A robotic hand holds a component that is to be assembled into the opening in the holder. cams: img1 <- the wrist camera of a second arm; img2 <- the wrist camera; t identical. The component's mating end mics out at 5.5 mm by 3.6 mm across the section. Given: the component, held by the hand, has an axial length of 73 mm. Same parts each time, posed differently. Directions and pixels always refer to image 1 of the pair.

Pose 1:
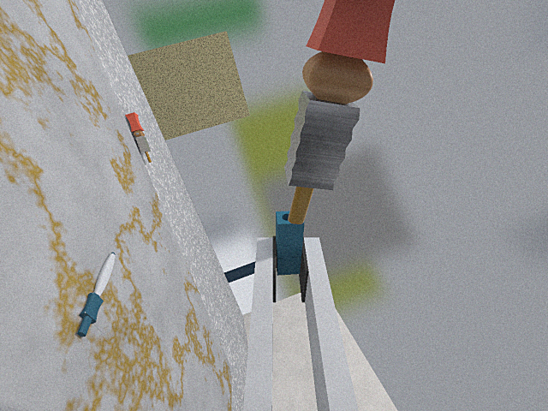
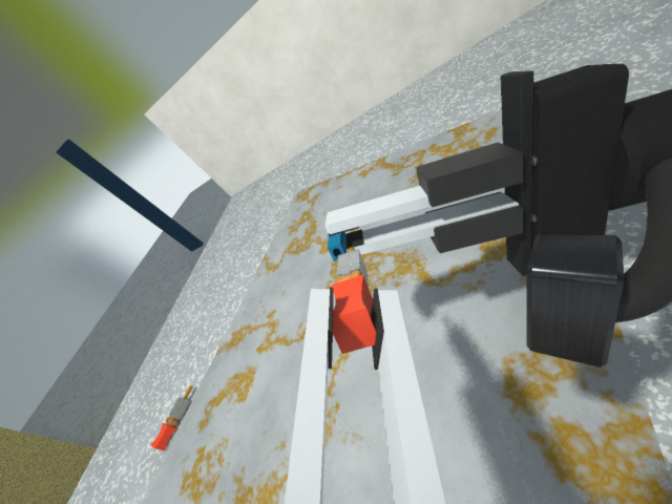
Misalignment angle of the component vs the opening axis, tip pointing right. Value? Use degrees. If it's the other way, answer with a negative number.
-9
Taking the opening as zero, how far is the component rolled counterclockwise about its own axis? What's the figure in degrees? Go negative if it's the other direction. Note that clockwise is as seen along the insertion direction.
-1
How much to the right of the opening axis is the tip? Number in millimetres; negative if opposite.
2
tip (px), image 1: (295, 220)
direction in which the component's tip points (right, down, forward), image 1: [-0.16, 0.80, 0.58]

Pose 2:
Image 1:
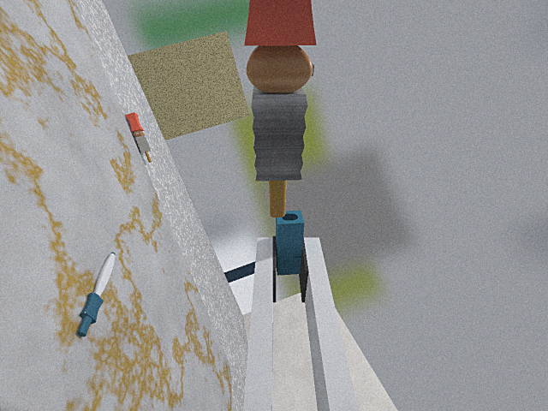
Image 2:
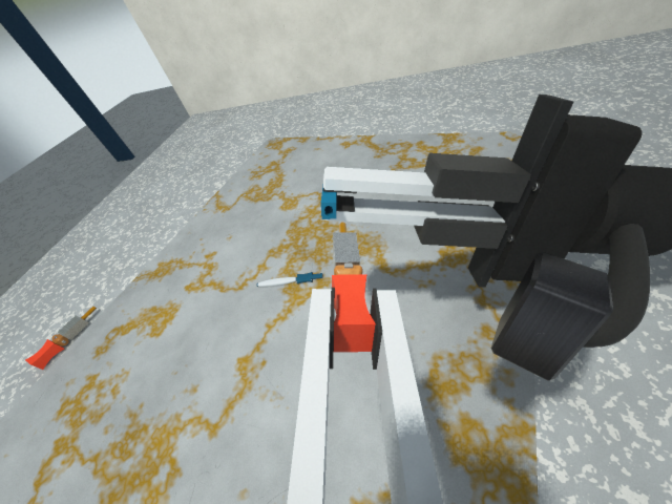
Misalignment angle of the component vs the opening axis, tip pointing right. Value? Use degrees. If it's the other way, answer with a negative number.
0
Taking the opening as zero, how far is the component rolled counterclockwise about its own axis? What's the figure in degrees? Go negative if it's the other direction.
-2
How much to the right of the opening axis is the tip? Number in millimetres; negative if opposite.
-5
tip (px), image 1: (277, 214)
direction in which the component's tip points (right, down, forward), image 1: [0.00, 0.80, 0.60]

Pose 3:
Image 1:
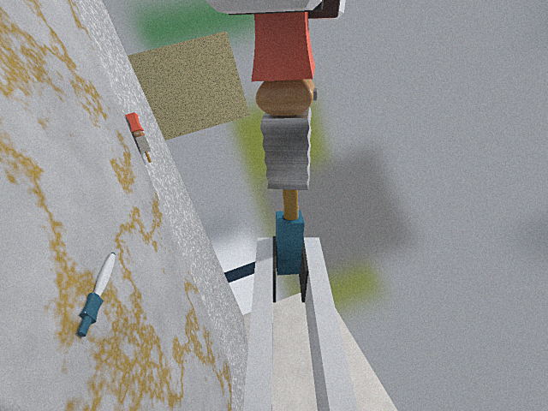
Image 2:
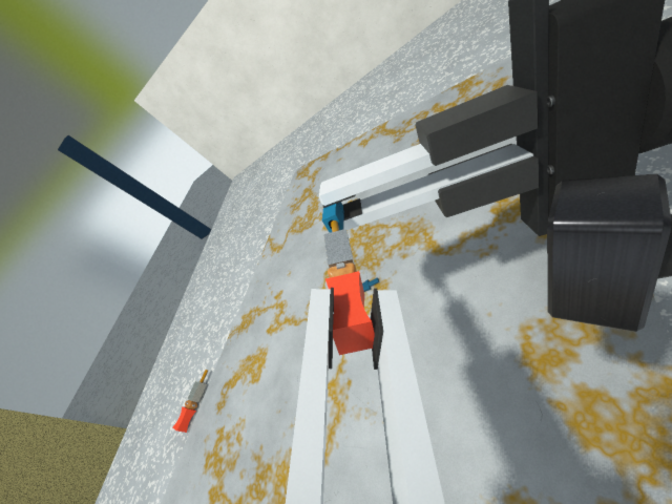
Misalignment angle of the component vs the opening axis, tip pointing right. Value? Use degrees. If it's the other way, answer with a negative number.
4
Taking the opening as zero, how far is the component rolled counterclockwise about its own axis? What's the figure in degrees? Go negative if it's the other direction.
-15
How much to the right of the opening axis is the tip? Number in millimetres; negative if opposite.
1
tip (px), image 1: (291, 216)
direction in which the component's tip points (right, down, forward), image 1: [0.08, 0.77, 0.63]

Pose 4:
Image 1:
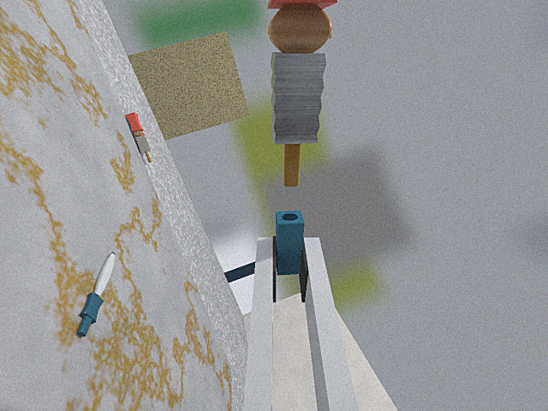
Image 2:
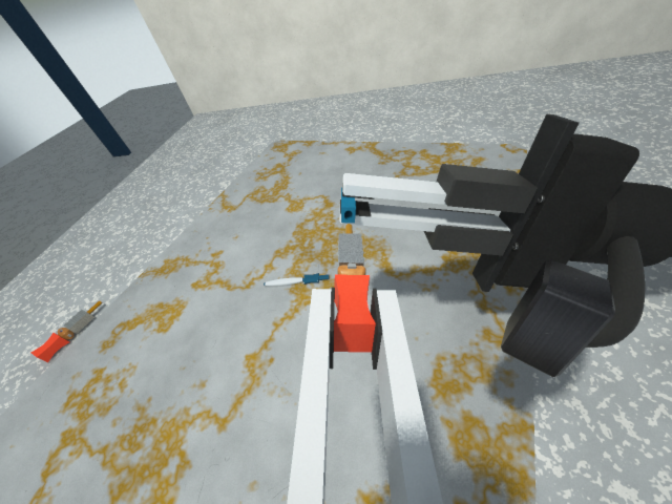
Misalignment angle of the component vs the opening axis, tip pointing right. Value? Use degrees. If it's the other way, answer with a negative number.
0
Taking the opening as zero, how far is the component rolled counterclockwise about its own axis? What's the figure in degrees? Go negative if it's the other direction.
0
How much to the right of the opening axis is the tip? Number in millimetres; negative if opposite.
0
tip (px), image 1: (291, 184)
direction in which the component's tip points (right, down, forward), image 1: [0.00, 0.83, 0.56]
